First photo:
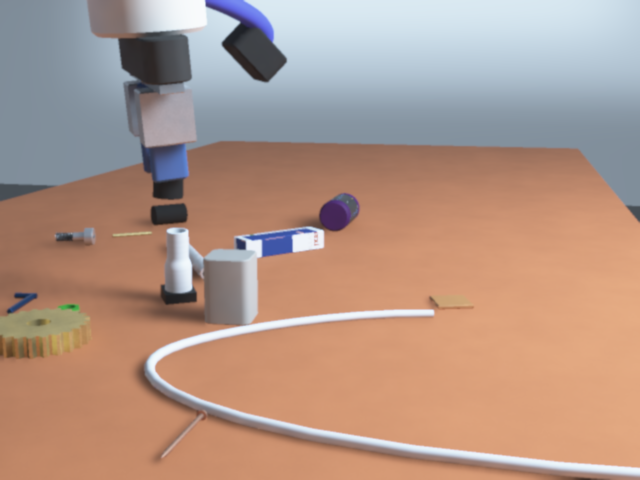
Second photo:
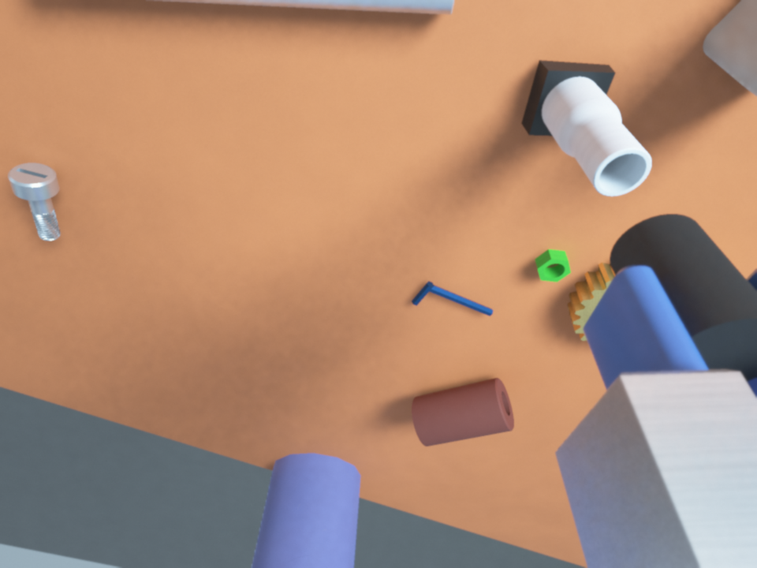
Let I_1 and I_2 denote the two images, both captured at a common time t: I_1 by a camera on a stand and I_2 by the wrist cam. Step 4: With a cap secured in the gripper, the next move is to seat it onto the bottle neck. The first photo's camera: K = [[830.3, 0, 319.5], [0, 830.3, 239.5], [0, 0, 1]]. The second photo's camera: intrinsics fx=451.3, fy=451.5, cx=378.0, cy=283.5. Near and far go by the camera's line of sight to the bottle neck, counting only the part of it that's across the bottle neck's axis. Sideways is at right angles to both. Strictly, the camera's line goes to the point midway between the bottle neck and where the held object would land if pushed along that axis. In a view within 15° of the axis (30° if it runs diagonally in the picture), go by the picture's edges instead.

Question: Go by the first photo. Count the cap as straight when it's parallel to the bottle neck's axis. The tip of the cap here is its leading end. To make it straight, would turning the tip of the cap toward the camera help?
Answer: No
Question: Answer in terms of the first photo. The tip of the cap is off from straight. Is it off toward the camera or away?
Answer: toward
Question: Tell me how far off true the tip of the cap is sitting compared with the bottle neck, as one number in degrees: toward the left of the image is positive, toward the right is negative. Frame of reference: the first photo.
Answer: 3°
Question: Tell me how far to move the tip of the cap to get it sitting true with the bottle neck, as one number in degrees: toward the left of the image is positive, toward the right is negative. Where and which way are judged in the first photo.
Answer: -3°
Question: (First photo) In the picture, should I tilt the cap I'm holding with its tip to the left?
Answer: No
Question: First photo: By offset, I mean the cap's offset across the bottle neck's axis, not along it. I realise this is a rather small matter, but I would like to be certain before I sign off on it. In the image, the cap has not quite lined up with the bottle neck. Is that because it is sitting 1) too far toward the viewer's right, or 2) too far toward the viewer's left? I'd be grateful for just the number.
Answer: 2
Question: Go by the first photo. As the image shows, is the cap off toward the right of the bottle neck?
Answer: No
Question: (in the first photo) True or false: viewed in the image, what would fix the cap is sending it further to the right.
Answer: True
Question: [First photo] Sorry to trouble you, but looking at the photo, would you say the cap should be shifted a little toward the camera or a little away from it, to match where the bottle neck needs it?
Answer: away
